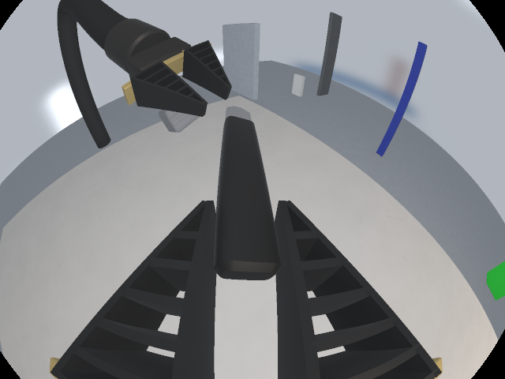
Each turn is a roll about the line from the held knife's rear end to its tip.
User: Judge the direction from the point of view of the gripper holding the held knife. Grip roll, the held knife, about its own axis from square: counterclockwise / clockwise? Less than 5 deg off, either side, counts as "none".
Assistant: clockwise

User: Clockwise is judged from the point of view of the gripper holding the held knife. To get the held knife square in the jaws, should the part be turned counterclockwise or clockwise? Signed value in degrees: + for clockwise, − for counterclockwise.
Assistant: -18
